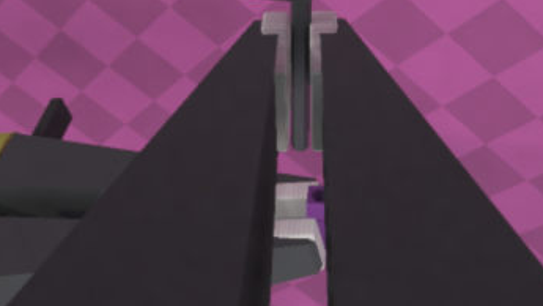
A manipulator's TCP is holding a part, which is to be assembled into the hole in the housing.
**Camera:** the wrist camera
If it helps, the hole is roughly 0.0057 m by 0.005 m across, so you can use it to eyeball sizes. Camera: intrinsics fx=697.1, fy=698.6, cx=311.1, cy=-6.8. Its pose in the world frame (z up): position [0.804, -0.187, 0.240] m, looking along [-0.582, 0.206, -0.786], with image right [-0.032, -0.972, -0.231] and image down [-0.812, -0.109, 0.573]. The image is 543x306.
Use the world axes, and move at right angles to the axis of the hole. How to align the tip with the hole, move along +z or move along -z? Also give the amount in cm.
0.9 cm -z

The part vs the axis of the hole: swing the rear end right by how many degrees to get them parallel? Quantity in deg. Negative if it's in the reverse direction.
-1

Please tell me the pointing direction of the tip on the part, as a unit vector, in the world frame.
[-1.00, 0.04, 0.03]

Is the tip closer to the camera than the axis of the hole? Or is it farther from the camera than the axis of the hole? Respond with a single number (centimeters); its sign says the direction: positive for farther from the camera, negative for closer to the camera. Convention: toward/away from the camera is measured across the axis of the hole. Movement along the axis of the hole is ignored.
-0.8

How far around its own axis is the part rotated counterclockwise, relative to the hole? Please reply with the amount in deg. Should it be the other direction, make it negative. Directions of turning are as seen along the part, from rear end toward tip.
-3

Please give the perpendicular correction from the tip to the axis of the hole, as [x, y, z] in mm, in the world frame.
[0.0, -3.7, -9.1]

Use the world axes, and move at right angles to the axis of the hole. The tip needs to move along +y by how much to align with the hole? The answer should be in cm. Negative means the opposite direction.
-0.4

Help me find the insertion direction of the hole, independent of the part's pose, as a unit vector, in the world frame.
[-1.00, 0.02, -0.01]

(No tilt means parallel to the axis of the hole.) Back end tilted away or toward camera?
away

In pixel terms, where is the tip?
[300, 145]

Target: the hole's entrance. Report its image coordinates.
[320, 194]

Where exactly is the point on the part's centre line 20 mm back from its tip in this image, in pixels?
[300, 93]

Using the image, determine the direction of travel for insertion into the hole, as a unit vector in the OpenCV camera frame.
[0.01, 0.80, 0.60]

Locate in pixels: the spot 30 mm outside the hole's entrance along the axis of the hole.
[319, 130]

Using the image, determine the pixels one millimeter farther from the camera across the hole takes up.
2.6

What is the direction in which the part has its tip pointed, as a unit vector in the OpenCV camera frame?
[-0.01, 0.82, 0.57]

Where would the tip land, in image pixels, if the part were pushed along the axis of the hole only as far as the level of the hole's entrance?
[302, 216]

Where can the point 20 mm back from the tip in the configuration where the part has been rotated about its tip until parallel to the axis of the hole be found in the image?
[298, 94]

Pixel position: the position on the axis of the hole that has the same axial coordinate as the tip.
[319, 124]
